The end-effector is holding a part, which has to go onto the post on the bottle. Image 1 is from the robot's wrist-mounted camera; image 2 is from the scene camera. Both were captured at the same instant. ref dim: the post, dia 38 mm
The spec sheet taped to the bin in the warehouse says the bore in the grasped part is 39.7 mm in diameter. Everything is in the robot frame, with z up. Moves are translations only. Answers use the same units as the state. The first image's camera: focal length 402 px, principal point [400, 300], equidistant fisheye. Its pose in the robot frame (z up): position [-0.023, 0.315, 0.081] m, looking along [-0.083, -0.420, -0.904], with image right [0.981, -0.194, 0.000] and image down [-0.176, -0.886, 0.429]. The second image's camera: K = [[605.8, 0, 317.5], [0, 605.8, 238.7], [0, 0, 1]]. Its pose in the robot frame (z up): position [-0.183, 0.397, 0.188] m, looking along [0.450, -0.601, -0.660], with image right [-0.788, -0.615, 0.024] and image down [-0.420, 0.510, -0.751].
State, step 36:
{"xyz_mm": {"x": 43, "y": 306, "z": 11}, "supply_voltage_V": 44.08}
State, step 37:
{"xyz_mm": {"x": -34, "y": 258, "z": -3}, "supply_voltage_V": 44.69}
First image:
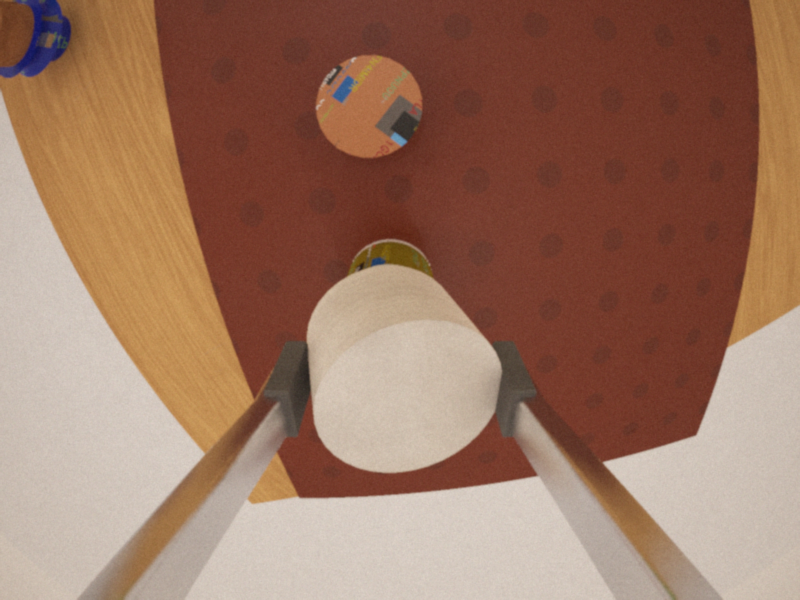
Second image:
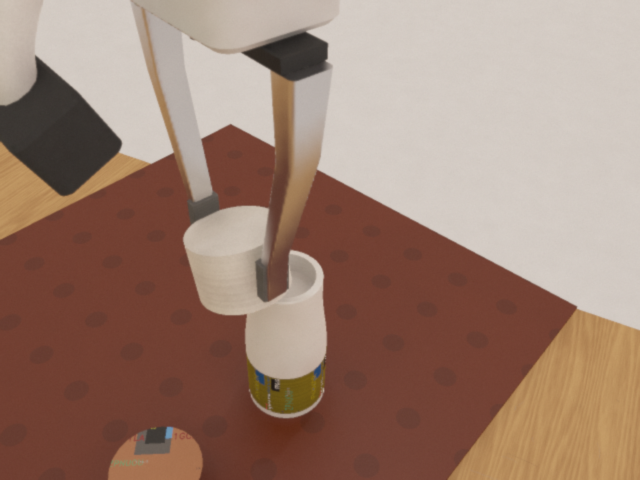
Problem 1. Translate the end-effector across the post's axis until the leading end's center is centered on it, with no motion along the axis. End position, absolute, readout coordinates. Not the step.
{"x": -39, "y": 236, "z": -3}

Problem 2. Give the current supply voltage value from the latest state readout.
44.69 V

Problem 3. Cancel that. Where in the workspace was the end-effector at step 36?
{"x": 43, "y": 306, "z": 11}
